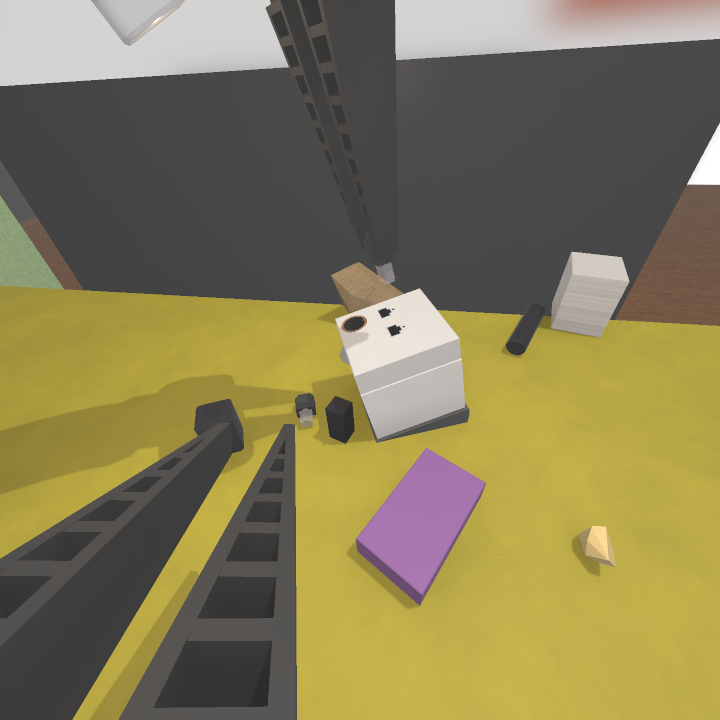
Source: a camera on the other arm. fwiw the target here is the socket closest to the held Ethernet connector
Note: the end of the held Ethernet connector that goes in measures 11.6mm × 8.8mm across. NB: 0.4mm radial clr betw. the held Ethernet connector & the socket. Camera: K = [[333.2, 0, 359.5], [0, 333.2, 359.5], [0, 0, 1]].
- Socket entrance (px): (393, 330)
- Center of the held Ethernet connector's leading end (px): (387, 281)
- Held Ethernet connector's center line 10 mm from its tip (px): (383, 268)
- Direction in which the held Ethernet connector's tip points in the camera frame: [0.28, 0.80, 0.53]
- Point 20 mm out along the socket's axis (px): (388, 310)
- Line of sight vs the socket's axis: 52°
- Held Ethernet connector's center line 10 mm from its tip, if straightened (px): (384, 268)
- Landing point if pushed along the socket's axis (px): (398, 328)
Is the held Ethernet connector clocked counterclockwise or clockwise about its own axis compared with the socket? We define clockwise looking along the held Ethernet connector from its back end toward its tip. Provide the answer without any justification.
Counterclockwise
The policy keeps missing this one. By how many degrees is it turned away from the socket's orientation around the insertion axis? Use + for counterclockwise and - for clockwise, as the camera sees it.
13°
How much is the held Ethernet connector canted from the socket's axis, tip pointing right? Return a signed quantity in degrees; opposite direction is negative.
2
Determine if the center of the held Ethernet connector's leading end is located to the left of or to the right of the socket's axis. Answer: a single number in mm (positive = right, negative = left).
4
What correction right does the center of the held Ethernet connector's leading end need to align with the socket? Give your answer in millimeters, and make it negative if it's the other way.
-4
